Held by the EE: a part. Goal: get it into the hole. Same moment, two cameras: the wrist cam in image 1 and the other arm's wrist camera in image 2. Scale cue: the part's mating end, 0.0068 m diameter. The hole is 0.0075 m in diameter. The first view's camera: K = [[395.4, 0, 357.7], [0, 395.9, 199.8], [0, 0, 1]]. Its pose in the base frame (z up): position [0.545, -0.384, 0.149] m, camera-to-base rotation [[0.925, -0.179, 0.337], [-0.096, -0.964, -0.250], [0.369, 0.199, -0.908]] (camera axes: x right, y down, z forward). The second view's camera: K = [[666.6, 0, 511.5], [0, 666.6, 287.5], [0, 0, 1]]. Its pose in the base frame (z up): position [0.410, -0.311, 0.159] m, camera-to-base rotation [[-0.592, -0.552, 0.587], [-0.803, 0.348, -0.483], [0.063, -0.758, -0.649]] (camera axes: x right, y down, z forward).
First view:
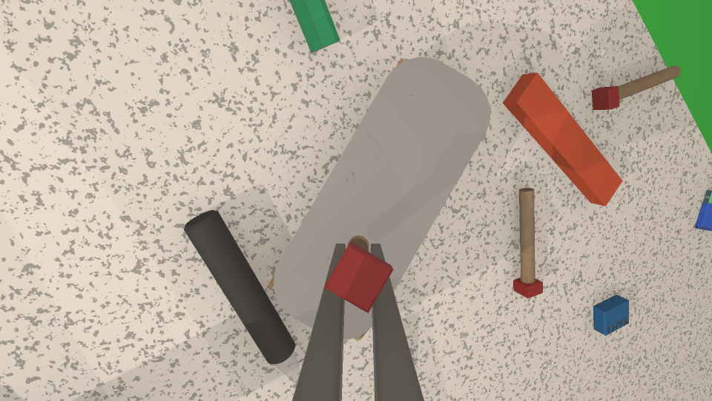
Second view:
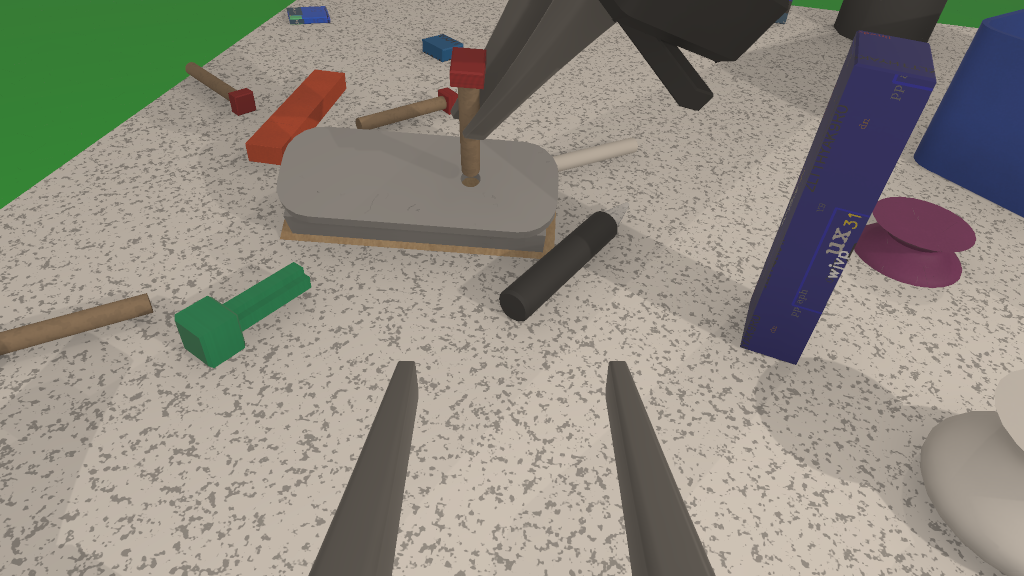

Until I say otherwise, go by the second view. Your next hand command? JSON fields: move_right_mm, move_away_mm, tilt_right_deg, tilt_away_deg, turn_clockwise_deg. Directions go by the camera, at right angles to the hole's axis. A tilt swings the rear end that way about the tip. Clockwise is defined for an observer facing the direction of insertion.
{"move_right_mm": -0.1, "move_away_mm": 0.3, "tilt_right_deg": 0, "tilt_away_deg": -1, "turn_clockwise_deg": 0}
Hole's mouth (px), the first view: (358, 246)
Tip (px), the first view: (357, 248)
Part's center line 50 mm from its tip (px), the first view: (358, 274)
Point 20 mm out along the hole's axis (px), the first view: (358, 252)
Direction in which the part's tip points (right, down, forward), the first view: [-0.01, 0.01, 1.00]
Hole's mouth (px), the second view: (470, 178)
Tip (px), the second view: (470, 169)
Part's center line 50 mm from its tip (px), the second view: (468, 72)
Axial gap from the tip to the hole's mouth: 6.6 mm
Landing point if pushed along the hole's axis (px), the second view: (470, 179)
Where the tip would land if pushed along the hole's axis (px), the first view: (357, 246)
